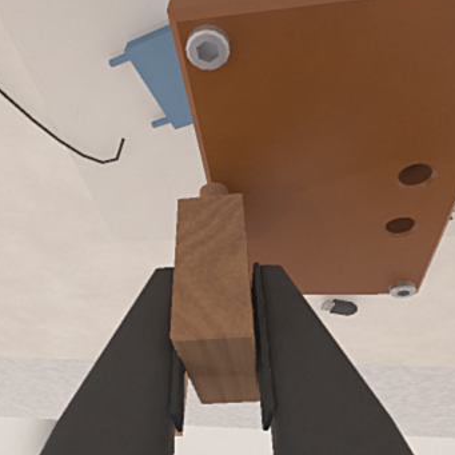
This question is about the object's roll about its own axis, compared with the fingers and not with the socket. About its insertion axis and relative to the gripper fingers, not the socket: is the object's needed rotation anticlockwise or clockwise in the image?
clockwise
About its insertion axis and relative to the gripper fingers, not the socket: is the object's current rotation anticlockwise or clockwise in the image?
anticlockwise
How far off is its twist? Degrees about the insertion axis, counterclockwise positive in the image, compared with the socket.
-2
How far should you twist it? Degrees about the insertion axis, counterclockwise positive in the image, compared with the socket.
+2
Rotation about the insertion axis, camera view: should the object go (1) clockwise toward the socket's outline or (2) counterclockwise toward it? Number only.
2
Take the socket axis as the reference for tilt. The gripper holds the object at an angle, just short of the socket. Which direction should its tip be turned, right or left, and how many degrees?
Right, 5 degrees
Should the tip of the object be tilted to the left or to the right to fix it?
The tip should be tilted to the right.
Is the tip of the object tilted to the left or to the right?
The tip is tilted to the left.
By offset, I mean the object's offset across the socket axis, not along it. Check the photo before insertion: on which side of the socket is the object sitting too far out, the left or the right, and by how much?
The left, 40 mm
